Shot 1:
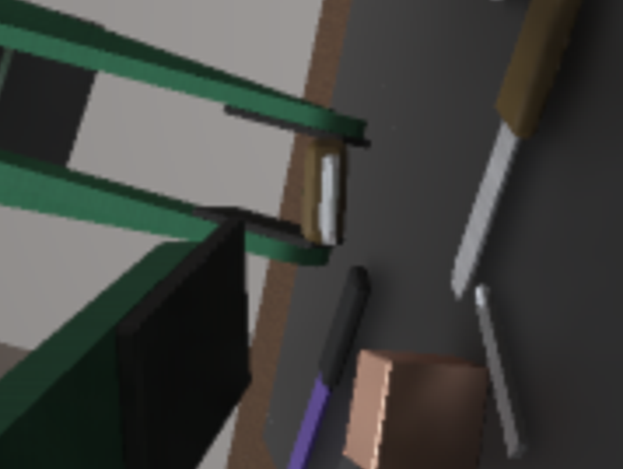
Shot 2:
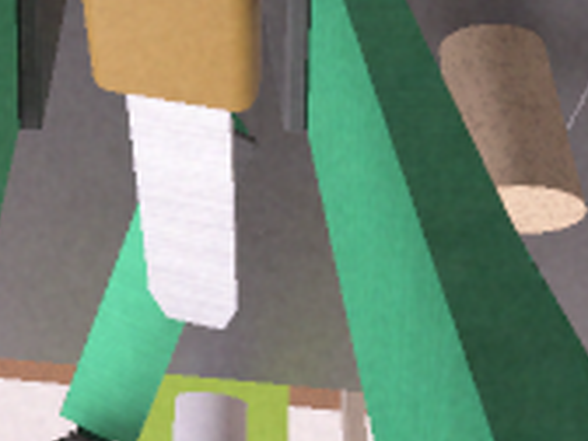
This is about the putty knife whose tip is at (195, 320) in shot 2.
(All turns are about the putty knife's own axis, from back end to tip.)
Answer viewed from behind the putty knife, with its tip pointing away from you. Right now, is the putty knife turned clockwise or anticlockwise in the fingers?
clockwise
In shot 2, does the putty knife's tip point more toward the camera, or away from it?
away
